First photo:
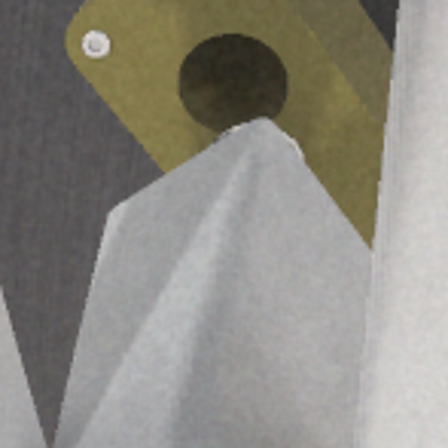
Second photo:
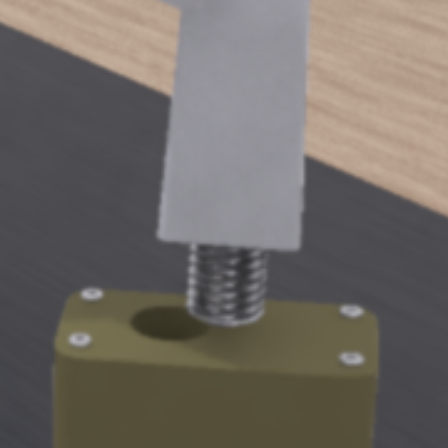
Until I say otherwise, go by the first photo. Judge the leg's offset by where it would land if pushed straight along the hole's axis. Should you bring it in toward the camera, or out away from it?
In toward the camera
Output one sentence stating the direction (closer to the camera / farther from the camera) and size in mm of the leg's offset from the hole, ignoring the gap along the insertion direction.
The leg is 10 mm farther from the camera.
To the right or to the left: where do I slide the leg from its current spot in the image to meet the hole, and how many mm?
To the left, 6 mm
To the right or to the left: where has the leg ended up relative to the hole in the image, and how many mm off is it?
To the right, 6 mm
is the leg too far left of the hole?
no
